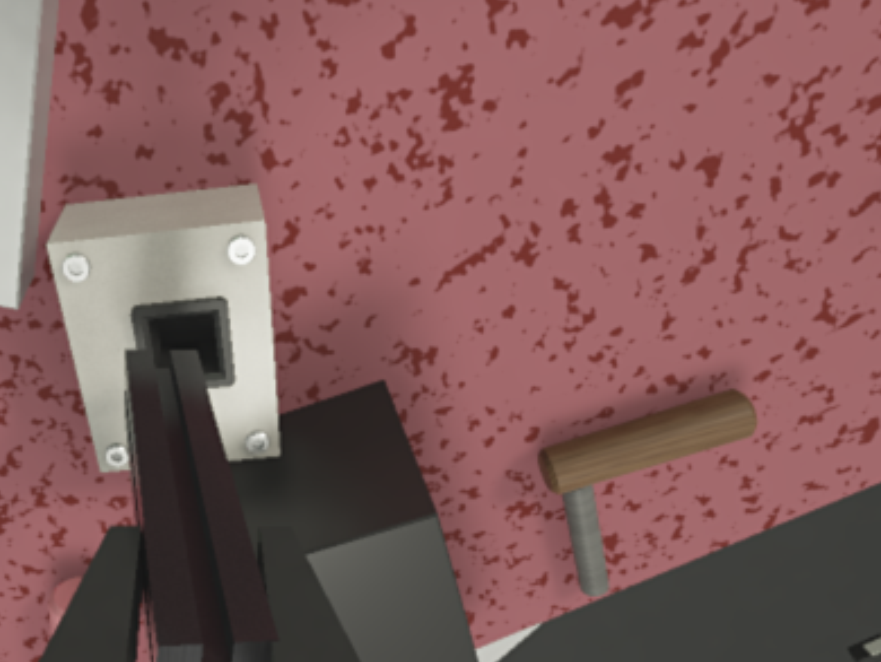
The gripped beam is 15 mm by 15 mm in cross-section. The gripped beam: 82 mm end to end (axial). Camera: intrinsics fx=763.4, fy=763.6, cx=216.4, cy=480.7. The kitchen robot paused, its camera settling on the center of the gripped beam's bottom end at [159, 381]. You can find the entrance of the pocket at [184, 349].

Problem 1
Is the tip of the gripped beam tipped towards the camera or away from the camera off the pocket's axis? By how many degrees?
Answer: Away, 2°

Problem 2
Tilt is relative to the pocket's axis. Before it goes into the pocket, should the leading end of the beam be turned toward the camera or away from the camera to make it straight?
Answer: toward

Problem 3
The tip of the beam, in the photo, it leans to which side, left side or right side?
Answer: left

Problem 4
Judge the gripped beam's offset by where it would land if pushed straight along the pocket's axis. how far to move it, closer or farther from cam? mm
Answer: farther, 1 mm

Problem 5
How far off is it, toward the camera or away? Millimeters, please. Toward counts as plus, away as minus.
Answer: +1 mm

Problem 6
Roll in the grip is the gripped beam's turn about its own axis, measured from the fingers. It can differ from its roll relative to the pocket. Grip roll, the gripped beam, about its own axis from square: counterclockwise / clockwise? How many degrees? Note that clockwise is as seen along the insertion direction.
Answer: Clockwise, 4°

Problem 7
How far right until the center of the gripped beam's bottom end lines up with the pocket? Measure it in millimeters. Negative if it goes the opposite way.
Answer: +5

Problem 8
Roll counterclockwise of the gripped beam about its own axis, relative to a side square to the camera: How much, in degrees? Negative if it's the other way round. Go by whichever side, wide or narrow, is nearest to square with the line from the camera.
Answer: -11

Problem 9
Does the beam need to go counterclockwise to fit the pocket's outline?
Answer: Yes

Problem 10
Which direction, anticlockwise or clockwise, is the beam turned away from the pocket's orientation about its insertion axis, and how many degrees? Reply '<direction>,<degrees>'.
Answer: clockwise,10
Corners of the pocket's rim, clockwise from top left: [147, 322], [213, 315], [220, 374], [156, 381]
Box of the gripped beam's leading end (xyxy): [124, 349, 196, 412]
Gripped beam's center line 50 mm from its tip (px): [185, 527]
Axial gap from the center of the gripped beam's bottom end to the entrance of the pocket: 19 mm
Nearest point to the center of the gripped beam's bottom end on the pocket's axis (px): [182, 388]
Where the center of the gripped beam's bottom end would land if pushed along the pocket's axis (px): [163, 342]
